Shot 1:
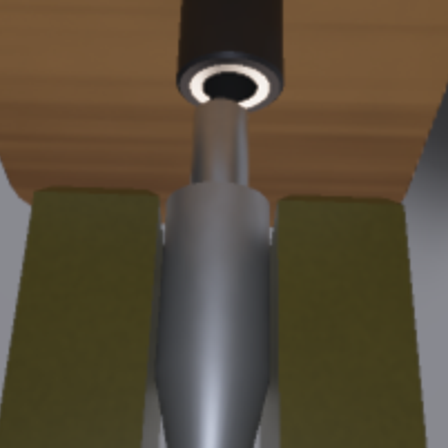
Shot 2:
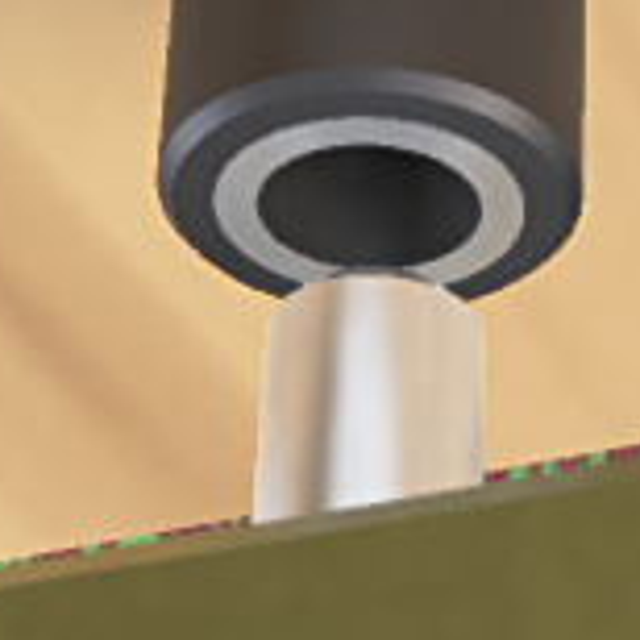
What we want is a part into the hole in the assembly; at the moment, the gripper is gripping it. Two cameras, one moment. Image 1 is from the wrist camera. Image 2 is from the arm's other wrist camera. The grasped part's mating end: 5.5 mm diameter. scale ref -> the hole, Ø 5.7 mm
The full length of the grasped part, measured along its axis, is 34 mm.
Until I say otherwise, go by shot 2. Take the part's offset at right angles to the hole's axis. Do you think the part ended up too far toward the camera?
No

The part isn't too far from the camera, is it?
Yes, it is.

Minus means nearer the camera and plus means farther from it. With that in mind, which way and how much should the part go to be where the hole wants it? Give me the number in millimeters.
-1 mm
